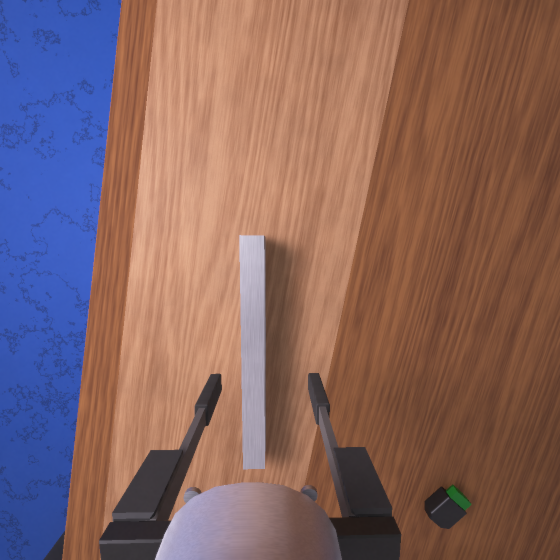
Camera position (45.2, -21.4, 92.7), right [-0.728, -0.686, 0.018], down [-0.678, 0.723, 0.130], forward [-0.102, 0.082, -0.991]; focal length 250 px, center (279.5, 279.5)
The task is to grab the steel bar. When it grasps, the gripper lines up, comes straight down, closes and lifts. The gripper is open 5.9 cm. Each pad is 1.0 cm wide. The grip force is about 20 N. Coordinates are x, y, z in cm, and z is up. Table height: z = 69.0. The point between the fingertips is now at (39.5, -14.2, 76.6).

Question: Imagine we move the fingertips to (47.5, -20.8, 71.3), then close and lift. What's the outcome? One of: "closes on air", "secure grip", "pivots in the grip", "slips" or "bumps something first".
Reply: pivots in the grip

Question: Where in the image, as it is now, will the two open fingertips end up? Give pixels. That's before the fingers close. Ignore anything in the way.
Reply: (215, 233) and (286, 233)

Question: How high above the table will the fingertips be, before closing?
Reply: 2.3 cm

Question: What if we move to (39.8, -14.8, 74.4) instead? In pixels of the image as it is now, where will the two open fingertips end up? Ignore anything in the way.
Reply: (230, 359) and (307, 358)

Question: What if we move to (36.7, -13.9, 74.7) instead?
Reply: (251, 394) and (327, 393)

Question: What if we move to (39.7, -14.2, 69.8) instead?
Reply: (235, 342) and (297, 342)

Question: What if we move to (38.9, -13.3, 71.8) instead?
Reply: (231, 364) and (298, 364)

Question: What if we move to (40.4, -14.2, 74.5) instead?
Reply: (218, 359) and (295, 359)

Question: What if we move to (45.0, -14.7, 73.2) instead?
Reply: (182, 311) and (256, 310)

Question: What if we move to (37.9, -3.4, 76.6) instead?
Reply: (138, 499) and (220, 498)

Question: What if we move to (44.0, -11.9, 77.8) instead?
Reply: (139, 371) and (233, 370)
